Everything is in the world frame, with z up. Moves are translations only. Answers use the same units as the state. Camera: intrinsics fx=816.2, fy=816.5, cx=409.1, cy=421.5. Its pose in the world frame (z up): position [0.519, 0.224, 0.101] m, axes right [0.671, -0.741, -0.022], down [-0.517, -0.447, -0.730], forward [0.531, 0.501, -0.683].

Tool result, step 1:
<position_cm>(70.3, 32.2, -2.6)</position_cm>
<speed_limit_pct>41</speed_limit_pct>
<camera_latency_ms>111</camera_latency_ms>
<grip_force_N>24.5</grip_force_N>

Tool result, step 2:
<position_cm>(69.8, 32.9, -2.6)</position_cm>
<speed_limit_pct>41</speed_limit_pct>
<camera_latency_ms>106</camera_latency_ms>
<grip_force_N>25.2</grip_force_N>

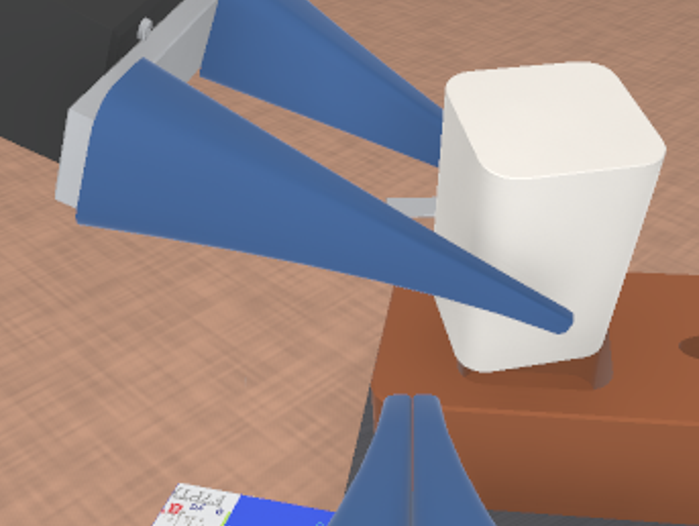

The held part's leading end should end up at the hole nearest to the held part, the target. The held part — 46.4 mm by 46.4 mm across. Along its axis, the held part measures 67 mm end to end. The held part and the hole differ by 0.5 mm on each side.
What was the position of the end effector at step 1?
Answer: (70.3, 32.2, -2.6)
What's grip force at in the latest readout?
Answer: 25.2 N
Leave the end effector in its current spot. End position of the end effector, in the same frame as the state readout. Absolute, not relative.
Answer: (69.8, 32.9, -2.6)
